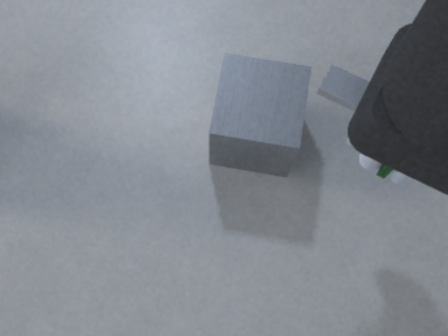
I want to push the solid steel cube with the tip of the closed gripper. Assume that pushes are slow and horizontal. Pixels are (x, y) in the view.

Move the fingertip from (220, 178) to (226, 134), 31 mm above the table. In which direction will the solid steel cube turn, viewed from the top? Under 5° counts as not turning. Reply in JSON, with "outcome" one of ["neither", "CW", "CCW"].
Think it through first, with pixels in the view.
In the view, it goes mostly up.
The center of mass is at (257, 118). Projected to the push's height, it's at (258, 114).
The push's line passes left of the center of mass.
Pushing up, left of the center of mass, turns it clockwise.
Answer: {"outcome": "CW"}
